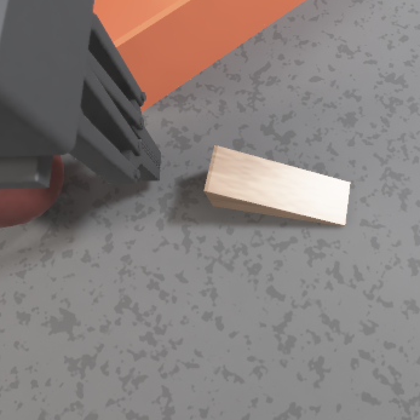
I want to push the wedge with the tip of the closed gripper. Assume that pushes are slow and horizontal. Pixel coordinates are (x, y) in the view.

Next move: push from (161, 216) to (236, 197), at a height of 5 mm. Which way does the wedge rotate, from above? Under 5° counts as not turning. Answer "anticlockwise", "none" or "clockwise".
none
